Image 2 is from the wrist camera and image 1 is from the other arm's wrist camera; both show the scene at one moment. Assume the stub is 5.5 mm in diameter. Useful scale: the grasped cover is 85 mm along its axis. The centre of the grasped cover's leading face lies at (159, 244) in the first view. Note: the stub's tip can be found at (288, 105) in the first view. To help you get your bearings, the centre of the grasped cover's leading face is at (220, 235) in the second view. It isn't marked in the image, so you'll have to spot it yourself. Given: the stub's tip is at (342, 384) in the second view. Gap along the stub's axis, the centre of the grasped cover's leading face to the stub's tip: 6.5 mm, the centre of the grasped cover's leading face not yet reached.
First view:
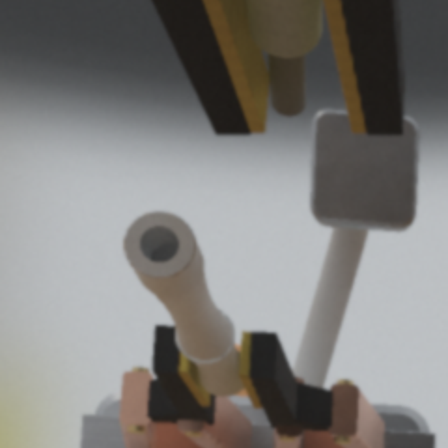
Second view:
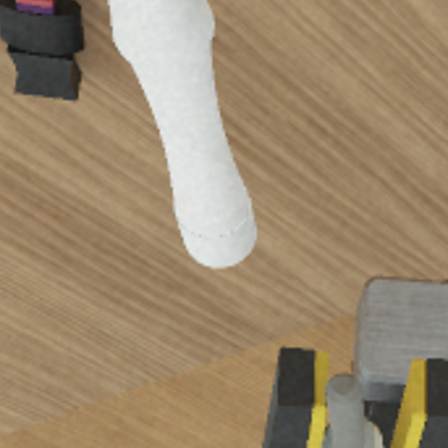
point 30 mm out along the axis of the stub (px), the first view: (293, 209)
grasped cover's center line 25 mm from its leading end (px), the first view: (184, 293)
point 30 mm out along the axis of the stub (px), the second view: (327, 261)
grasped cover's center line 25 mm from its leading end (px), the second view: (197, 149)
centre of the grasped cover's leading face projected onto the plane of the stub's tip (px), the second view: (226, 261)
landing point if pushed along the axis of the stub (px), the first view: (153, 221)

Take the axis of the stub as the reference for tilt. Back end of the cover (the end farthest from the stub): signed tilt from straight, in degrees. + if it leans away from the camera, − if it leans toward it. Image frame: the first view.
10.1°

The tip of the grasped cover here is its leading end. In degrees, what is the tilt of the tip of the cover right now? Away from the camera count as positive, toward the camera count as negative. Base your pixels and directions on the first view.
-10.1°

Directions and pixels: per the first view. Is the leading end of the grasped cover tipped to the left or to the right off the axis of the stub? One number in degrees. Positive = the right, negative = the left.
-3.2

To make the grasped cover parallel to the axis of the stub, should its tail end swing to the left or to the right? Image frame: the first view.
left

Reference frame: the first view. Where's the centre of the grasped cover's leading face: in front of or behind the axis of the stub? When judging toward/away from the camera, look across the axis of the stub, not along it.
in front

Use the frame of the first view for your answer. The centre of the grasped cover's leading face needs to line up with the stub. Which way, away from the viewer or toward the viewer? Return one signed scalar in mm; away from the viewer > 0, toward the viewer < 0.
19.0
